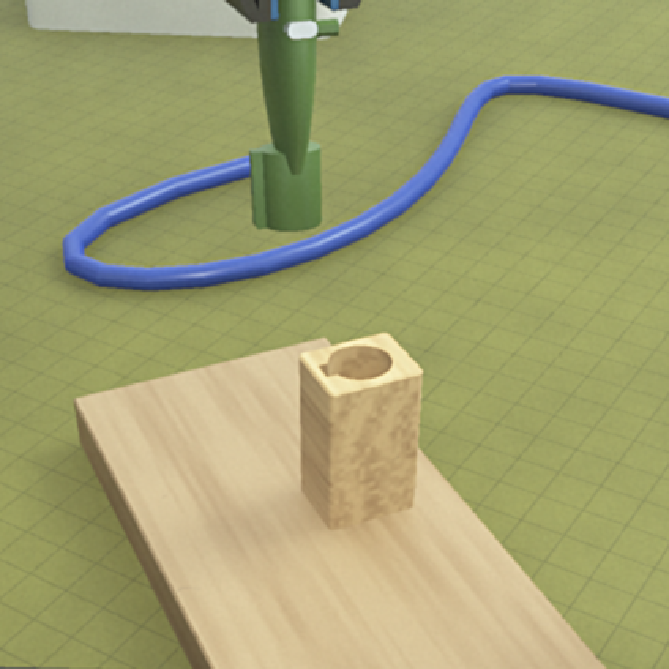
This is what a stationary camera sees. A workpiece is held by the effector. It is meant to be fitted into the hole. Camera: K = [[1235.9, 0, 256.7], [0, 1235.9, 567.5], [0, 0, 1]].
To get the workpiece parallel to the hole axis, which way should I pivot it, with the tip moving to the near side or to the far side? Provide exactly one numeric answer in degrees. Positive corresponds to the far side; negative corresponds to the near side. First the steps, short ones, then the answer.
If it were straight, the workpiece would be seen about 64° from end-on
It's seen about 74° from end-on
Its top leans 74 - 64 = 10° to the far side, so its tip points to the near side
Answer: +10

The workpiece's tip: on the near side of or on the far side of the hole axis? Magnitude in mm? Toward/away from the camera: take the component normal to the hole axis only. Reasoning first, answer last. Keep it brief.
Tip at x=292, y=223, hole at x=360, y=362
Gap along the axis ≈ 20.5 mm
Pushed straight in, it lands at x=294, y=336
Its miss has a component of 25.7 px to the far side
Scale that way ≈ 3.22 px/mm
Offset = 25.7 / 3.22 = 8.0 mm
Answer: 8.0 mm to the far side

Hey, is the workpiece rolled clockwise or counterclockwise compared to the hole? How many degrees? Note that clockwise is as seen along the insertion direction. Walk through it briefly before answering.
Across its tip, its midline runs from x=260, y=227 to x=324, y=220
Matched to the hole, that would run from x=262, y=228 to x=322, y=219
So it's rolled about 11° clockwise
Answer: 11 deg clockwise

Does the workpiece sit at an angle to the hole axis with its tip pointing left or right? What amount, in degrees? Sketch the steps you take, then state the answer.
Tip at x=292, y=223
30 mm back along its center line: x=285, y=17
If it were straight, that would be at x=289, y=26
The difference has a component of 4.7 px left
At about 6.97 px/mm, that's 4.7 / 6.97 = 0.7 mm
Its top leans asin(0.7 / 30) = 1° that way, so its tip points right
Answer: 1 deg right
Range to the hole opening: 20.6 cm
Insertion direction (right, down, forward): [0.04, 0.75, 0.67]
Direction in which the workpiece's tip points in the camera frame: [0.05, 0.86, 0.51]
